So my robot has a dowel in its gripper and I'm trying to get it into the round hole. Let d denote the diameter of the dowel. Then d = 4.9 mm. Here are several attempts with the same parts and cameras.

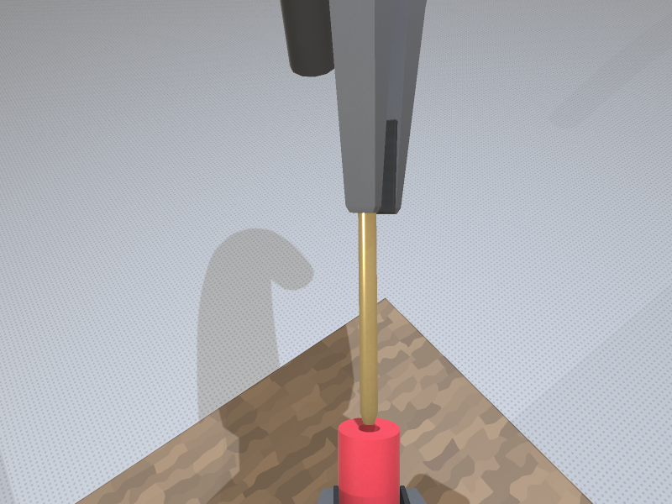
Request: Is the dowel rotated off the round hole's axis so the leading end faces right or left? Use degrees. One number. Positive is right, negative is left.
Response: 0.6
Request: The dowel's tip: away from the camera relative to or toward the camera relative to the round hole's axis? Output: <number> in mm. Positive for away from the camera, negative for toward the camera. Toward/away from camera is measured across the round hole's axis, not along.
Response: 0
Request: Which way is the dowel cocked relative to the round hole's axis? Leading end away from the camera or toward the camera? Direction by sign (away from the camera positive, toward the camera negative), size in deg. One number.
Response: -0.2

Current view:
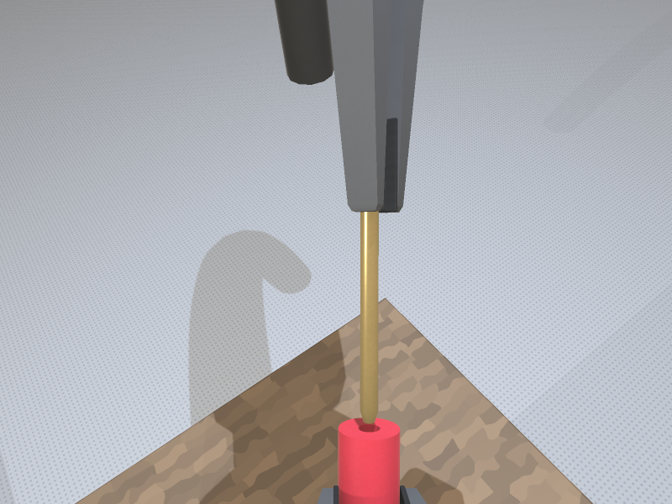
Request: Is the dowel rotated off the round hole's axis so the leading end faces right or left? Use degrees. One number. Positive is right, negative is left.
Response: 0.0
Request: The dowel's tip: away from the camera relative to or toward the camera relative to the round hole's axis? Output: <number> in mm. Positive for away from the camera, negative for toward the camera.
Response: 0
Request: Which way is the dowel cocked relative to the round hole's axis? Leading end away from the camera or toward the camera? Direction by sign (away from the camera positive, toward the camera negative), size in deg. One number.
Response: 0.0

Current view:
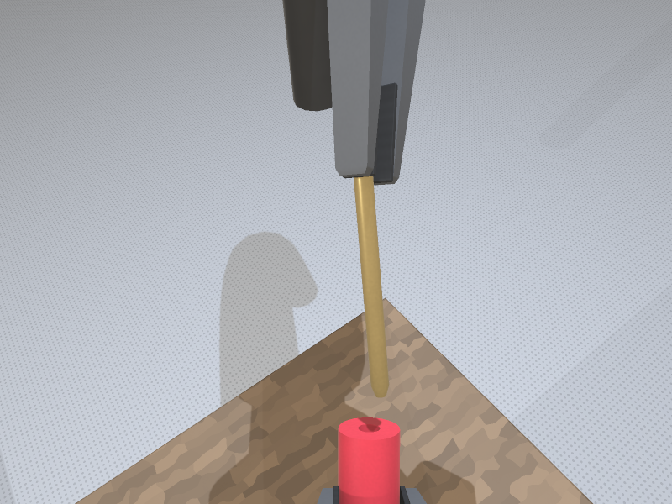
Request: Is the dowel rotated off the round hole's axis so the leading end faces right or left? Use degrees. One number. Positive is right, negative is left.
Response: 4.6
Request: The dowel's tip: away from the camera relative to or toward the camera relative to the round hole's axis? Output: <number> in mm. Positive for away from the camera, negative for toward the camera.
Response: -2
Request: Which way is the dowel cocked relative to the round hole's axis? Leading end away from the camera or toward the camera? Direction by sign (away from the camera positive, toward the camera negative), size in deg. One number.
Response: 7.1

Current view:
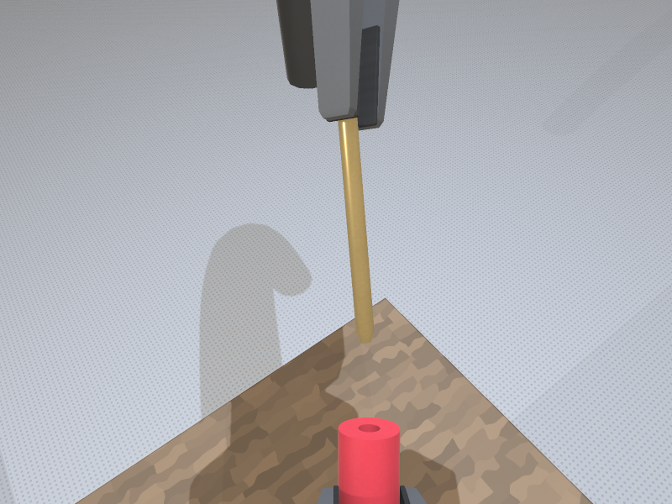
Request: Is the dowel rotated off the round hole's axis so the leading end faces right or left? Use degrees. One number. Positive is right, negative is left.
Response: 4.6
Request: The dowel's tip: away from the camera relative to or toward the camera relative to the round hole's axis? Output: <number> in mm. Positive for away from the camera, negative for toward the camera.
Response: -1
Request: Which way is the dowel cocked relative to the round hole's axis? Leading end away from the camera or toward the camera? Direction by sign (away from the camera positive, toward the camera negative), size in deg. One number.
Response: 7.8

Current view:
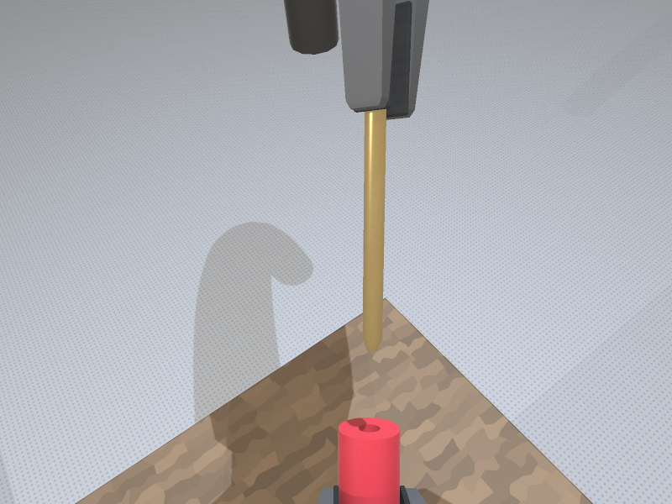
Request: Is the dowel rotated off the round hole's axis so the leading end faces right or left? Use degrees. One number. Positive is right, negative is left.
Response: -0.6
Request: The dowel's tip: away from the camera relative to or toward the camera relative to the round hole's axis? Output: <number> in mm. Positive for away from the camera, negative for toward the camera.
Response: -10
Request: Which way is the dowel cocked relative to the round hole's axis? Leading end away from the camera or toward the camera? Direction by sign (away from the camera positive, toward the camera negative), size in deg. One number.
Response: 10.9

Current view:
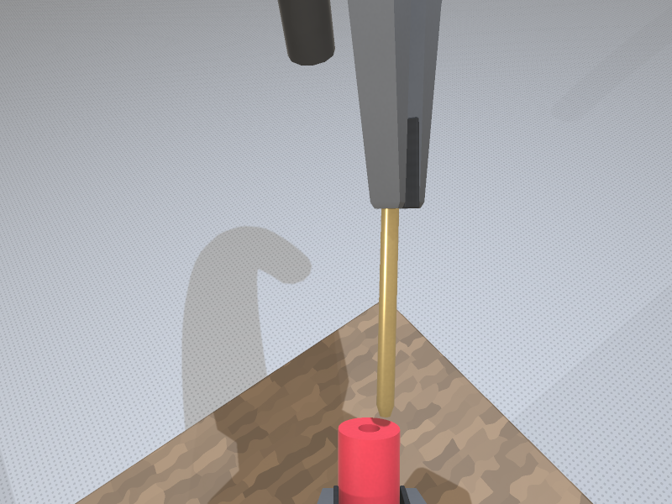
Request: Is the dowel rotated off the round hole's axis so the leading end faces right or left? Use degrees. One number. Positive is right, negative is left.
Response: -1.3
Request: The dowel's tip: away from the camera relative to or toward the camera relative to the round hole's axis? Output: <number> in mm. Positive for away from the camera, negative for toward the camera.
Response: 1
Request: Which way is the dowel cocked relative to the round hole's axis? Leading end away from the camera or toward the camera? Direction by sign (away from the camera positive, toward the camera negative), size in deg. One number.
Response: -4.0

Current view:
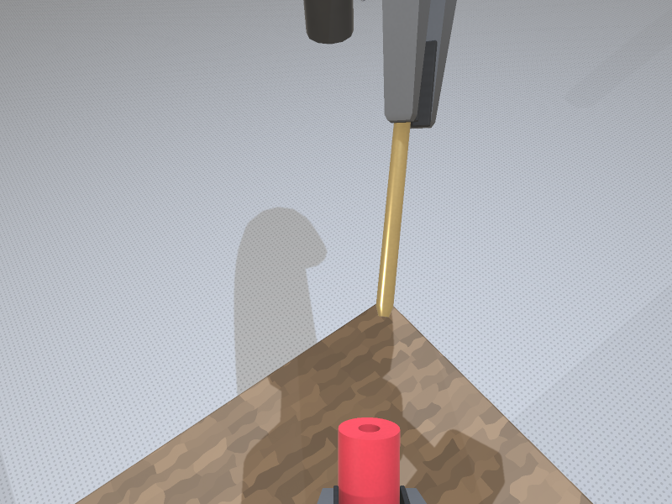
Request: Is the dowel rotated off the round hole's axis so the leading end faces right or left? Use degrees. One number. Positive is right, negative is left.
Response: -5.5
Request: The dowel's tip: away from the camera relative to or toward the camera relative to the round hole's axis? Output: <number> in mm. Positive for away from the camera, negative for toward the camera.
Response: 6
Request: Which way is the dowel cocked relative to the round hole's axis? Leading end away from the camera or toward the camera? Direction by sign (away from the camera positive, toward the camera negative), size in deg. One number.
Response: -10.2

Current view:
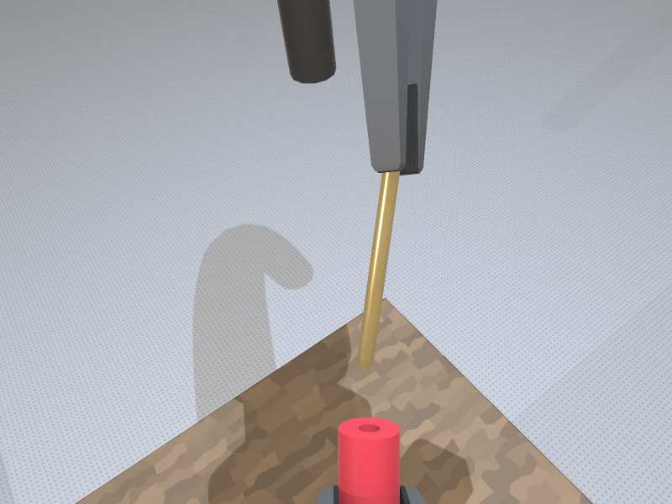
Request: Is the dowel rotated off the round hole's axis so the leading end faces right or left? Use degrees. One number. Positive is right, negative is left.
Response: -7.6
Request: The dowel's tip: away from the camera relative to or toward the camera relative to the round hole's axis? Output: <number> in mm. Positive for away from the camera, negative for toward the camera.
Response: 10
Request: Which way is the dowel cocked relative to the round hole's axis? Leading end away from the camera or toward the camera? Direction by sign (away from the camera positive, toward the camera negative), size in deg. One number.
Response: 1.8
